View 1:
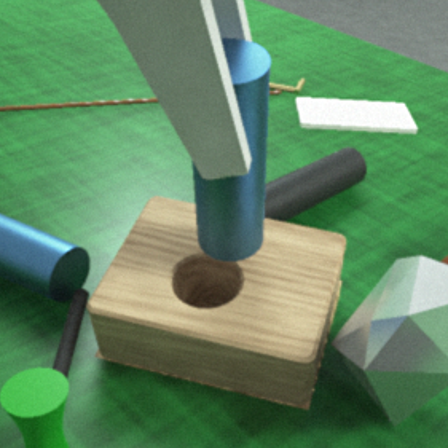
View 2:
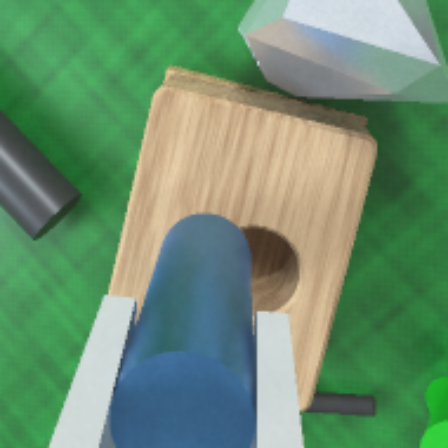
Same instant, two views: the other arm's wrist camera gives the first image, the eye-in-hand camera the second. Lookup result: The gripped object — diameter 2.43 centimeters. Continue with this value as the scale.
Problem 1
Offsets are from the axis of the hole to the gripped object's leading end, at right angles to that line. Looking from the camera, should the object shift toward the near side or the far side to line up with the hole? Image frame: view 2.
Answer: Far side

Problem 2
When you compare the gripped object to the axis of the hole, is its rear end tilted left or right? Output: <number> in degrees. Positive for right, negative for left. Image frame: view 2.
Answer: 1

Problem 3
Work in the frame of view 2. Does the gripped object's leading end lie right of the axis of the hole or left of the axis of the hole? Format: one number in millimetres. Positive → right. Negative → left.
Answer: -13.8

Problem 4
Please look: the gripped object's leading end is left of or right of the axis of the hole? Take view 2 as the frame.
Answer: Left
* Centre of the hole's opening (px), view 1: (206, 279)
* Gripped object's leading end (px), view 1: (230, 237)
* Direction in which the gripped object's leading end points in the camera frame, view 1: [-0.04, 0.65, 0.76]
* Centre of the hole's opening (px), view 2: (254, 273)
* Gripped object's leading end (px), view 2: (205, 257)
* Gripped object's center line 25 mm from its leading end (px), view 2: (199, 297)
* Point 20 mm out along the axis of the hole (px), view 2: (254, 305)
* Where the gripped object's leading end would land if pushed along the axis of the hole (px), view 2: (207, 244)
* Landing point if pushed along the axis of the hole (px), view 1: (231, 254)

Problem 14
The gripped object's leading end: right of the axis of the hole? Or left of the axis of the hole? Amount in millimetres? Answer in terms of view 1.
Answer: 9.5 mm right
